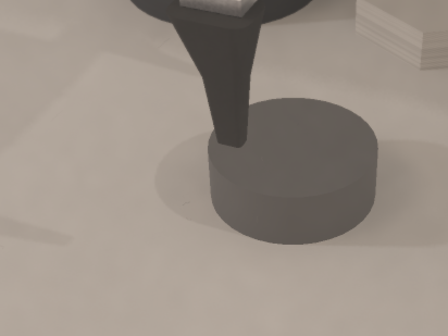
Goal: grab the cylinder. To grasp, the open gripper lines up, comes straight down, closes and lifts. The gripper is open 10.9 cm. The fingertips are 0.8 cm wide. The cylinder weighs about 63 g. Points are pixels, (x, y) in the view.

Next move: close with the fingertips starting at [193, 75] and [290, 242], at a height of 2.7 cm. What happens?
The fingers miss it, and close on air.
